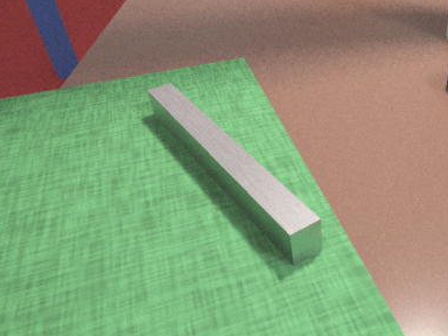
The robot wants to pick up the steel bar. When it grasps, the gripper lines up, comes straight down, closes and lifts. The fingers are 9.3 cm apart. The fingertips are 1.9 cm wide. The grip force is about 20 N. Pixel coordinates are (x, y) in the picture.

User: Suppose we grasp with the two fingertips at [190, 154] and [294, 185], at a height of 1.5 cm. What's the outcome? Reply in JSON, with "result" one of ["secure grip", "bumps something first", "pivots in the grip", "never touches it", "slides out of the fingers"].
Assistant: {"result": "bumps something first"}
